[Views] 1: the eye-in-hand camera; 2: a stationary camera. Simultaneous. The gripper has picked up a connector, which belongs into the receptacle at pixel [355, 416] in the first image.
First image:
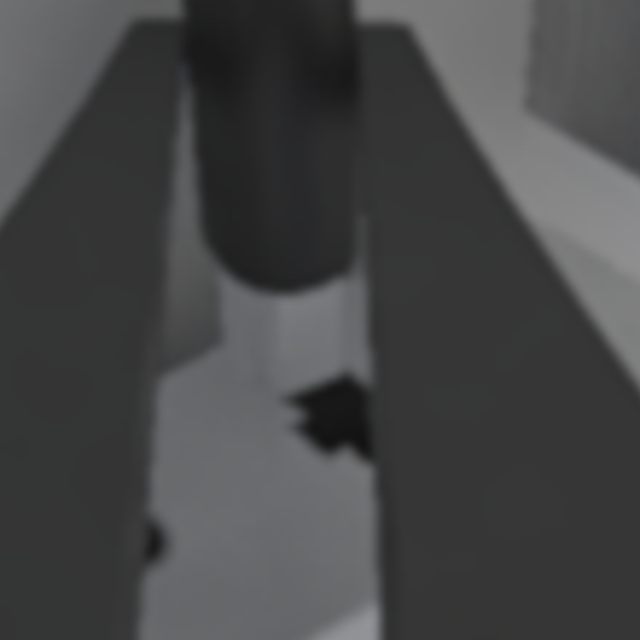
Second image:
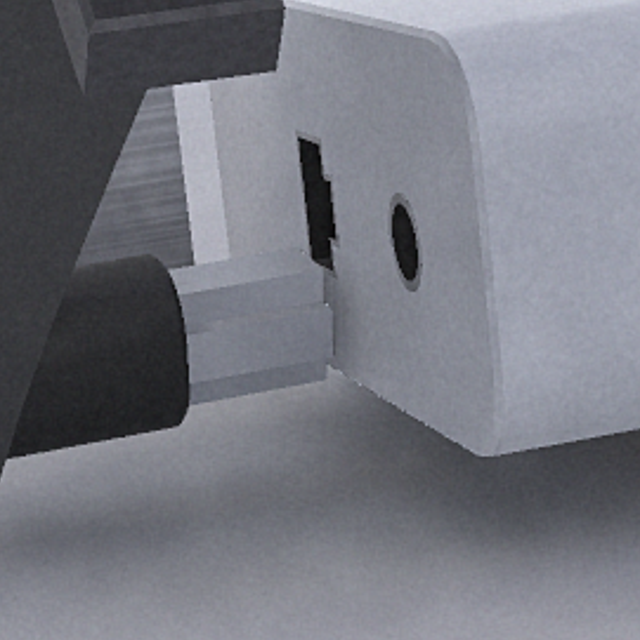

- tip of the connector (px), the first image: (285, 351)
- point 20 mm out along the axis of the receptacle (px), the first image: (360, 262)
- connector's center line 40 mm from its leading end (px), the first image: (269, 27)
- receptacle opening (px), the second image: (316, 203)
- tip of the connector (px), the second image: (314, 312)
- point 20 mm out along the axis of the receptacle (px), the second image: (115, 238)
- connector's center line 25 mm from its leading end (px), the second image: (68, 358)
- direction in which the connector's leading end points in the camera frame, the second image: [0.96, -0.19, 0.19]
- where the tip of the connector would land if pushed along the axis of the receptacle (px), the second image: (328, 310)
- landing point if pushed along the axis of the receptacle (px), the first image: (285, 362)
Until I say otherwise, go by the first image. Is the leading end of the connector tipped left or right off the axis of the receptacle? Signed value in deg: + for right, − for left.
2
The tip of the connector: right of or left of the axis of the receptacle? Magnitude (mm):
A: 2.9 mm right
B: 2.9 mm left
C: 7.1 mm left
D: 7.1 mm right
C
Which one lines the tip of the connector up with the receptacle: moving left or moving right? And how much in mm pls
right, 7.1 mm
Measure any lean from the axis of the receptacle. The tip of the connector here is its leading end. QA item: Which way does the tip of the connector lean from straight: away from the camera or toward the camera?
The tip leans 2° away from the camera.
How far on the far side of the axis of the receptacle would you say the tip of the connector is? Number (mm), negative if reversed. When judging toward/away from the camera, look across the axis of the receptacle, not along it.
7.8
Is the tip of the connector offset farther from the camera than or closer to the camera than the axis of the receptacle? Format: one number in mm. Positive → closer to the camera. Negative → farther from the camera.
-7.8
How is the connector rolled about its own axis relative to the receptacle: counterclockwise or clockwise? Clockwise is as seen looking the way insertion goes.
clockwise
